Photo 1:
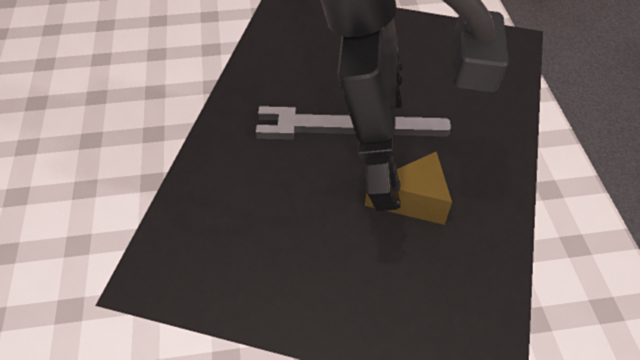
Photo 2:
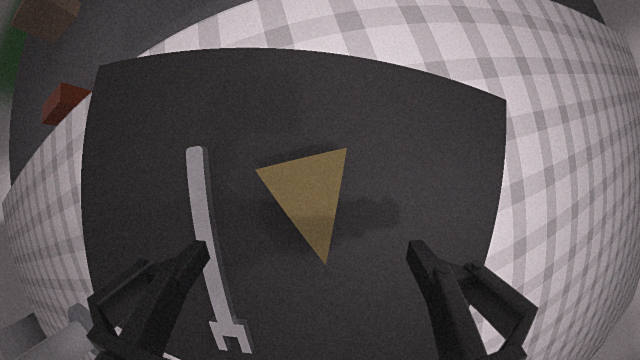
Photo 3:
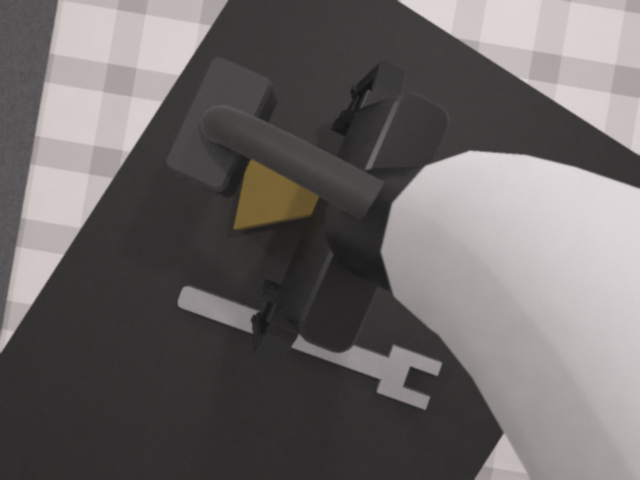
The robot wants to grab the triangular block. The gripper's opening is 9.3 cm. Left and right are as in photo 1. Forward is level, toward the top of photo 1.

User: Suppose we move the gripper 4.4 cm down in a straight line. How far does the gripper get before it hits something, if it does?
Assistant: All the way
